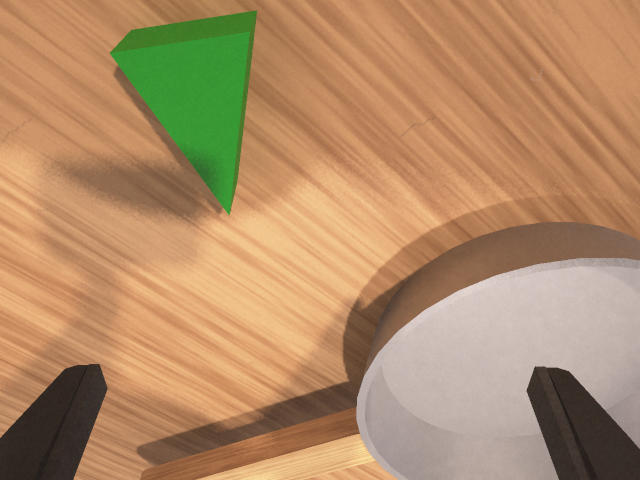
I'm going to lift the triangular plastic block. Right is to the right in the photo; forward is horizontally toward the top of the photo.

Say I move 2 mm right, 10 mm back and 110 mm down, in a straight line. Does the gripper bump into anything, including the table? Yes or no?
Yes

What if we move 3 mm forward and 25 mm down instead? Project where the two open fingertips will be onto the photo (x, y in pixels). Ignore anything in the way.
[133, 287] and [502, 289]

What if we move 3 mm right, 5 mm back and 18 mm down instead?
[144, 330] and [514, 332]
